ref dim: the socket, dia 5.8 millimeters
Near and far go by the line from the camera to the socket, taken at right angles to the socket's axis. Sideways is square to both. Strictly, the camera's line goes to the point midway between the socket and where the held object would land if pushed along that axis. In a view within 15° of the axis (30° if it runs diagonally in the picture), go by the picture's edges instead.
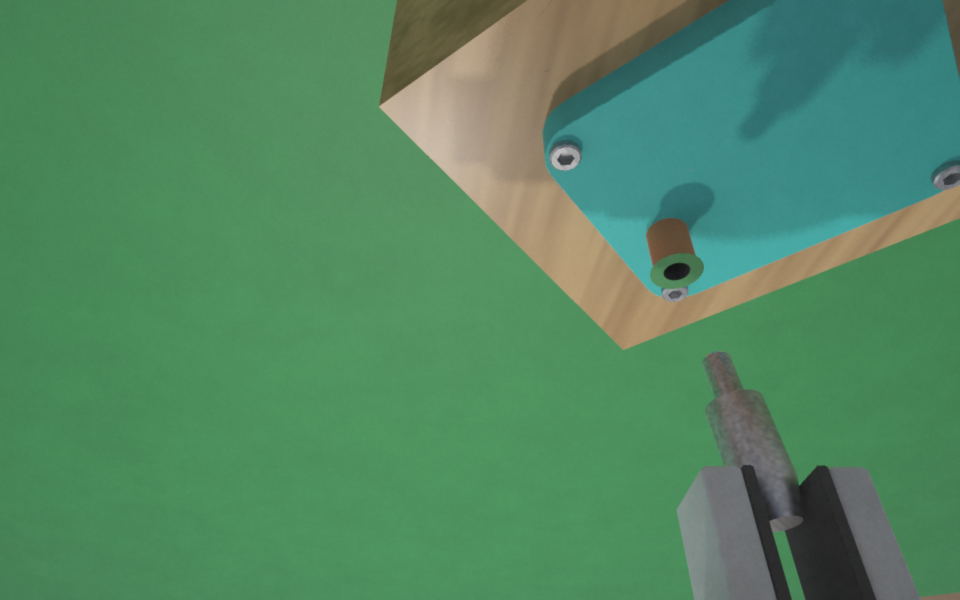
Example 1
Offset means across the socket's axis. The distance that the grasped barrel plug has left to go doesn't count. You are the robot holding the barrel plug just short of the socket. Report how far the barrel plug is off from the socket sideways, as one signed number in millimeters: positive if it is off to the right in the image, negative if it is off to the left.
+2.8 mm
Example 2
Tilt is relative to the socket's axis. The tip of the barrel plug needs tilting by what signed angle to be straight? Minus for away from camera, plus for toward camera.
-2°
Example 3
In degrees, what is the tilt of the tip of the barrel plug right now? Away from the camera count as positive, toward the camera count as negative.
-2°
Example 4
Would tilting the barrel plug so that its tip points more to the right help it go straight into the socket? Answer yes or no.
yes
